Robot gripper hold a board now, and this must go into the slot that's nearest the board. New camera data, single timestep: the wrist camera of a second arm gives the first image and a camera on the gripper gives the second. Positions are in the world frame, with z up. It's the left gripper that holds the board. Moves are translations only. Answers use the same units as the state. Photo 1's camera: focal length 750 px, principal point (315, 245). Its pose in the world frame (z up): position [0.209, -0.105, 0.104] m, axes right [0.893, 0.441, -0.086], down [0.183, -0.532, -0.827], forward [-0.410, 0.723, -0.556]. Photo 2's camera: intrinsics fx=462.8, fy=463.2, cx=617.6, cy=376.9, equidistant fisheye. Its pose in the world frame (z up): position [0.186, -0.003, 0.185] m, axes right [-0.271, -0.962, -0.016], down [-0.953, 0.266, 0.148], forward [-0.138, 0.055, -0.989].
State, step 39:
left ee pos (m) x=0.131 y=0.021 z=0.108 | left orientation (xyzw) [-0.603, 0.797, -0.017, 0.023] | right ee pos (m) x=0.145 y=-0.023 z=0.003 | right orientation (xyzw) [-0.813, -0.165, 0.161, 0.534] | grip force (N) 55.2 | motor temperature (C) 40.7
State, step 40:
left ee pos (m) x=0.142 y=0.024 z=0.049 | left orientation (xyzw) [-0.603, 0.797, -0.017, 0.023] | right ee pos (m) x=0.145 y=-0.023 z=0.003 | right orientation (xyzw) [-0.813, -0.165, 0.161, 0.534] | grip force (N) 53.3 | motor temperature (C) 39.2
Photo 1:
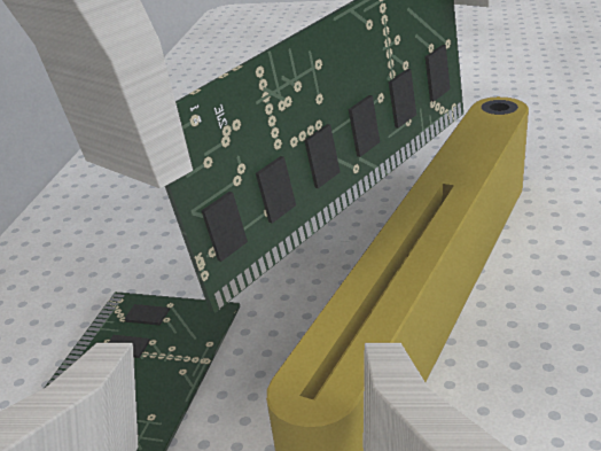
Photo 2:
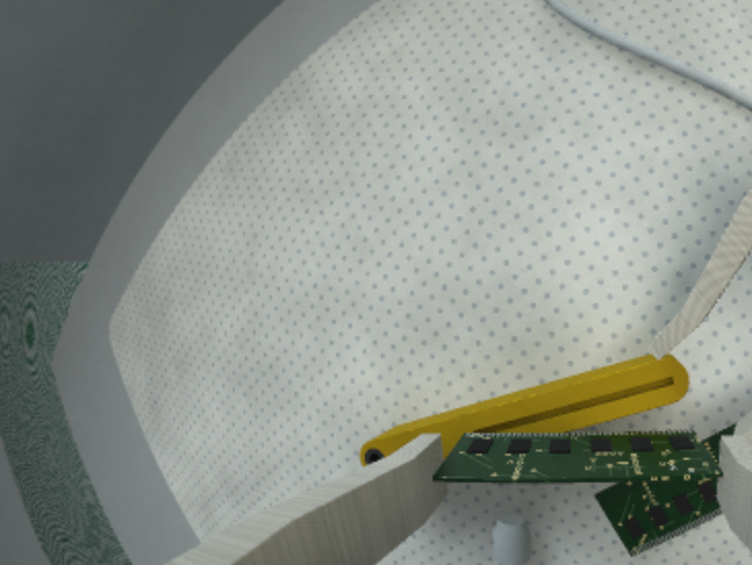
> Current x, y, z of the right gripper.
x=0.145 y=-0.023 z=0.003

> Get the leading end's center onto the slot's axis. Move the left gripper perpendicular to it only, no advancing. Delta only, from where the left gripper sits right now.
x=0.006 y=0.004 z=0.000

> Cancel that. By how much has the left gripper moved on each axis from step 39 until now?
x=0.011 y=0.003 z=-0.059
